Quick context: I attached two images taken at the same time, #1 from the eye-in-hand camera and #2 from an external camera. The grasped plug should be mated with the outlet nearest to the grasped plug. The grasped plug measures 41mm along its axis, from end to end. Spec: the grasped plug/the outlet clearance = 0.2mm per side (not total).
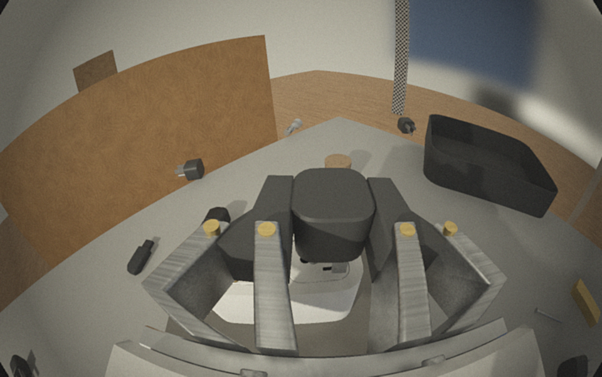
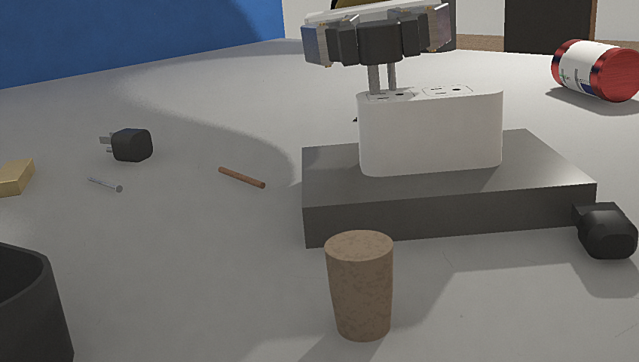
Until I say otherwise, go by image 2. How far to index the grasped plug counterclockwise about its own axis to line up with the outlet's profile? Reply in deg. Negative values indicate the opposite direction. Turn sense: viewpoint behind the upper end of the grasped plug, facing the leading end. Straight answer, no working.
4

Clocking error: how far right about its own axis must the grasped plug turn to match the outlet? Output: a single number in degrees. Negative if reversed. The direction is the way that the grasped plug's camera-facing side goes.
4

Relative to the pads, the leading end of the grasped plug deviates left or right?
left

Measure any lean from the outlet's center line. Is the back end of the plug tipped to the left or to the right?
left

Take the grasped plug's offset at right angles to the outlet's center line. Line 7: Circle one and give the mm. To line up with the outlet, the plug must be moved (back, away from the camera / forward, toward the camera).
Forward, toward the camera, 2.7 mm

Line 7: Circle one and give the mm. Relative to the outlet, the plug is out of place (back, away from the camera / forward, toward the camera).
Back, away from the camera, 2.7 mm

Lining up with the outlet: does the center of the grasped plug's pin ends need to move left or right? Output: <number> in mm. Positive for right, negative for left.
4.0
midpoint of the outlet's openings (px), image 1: [317, 258]
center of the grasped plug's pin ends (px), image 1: [326, 260]
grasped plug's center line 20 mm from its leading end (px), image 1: [328, 232]
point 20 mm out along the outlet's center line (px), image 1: [316, 230]
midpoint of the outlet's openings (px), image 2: [390, 95]
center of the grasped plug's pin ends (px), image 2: [383, 91]
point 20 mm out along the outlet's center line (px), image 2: [388, 62]
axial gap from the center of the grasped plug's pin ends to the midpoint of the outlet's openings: 2.1 mm
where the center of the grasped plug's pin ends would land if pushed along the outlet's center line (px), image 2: [383, 94]
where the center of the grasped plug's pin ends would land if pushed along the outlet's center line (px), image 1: [326, 263]
